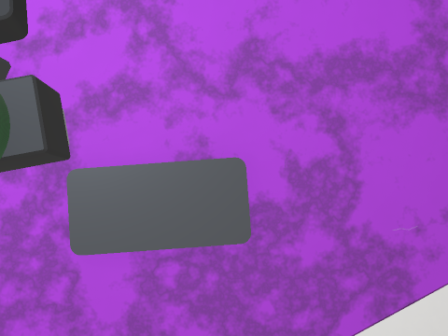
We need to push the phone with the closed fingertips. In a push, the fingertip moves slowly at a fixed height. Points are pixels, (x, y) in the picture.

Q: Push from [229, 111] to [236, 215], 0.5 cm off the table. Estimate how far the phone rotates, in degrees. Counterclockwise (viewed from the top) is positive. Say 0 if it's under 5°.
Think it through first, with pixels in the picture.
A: In the picture, it goes mostly down.
The center of mass is at [159, 206].
The push's line passes right of the center of mass.
Pushing down, right of the center of mass, turns it clockwise.
Answer: -27
